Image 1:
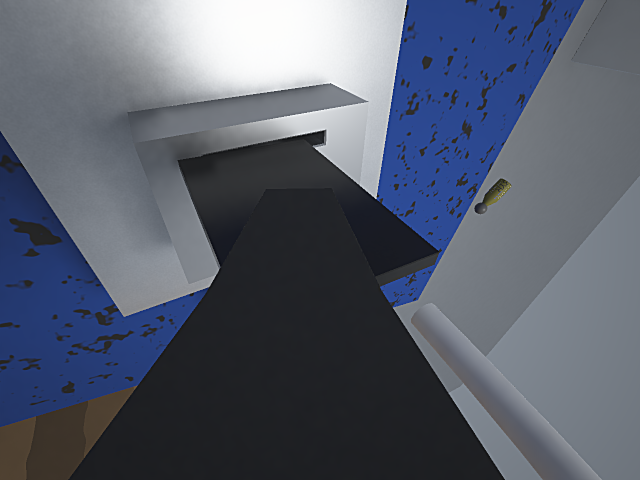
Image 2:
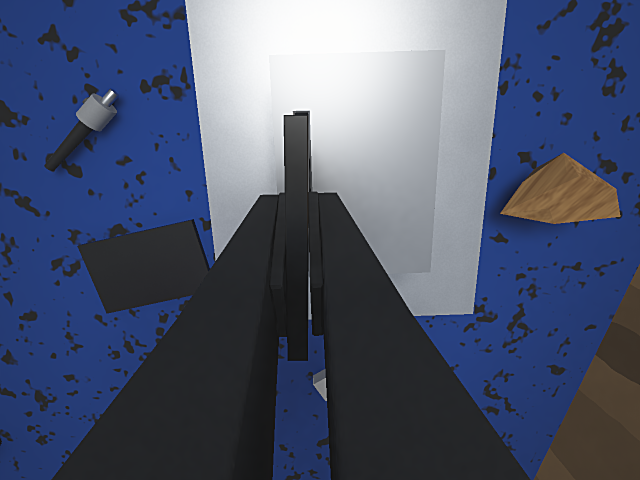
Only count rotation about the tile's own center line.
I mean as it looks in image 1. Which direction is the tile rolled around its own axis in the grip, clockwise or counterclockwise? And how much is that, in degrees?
Clockwise, 2°
